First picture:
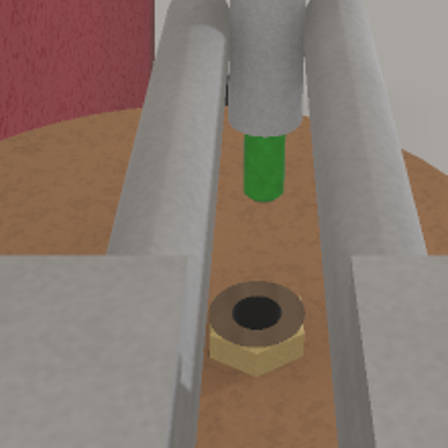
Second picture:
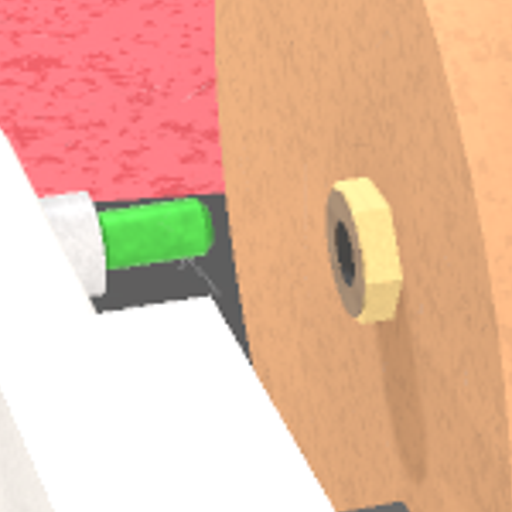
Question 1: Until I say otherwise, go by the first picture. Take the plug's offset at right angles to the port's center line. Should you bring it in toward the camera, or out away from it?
In toward the camera
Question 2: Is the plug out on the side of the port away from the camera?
Yes
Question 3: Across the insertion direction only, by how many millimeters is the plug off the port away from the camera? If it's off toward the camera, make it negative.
+9 mm
